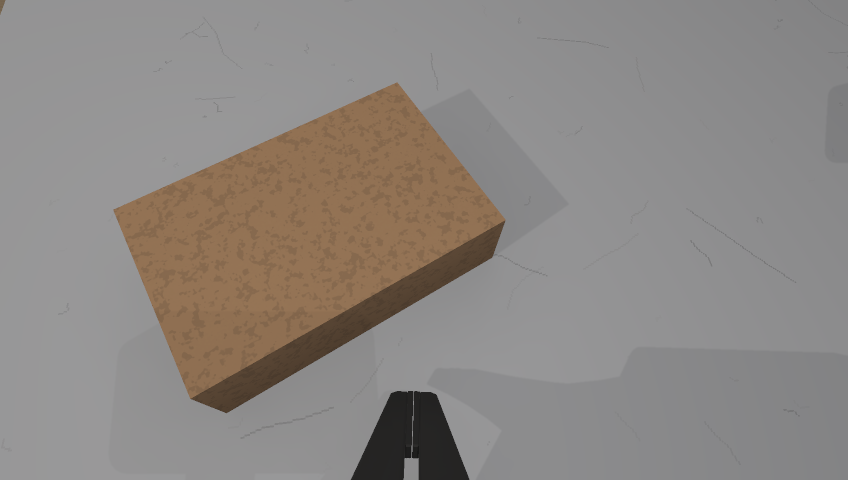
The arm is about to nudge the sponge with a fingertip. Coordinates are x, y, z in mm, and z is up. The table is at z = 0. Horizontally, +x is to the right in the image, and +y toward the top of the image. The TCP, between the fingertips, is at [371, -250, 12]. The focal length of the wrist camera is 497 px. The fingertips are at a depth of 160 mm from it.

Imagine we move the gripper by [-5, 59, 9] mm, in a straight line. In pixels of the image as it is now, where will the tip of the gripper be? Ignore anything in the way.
[400, 220]

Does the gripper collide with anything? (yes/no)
yes

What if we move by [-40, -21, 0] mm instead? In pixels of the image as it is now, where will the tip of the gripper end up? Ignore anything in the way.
[279, 467]

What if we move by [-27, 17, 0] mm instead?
[332, 343]

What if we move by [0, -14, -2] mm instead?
[413, 442]
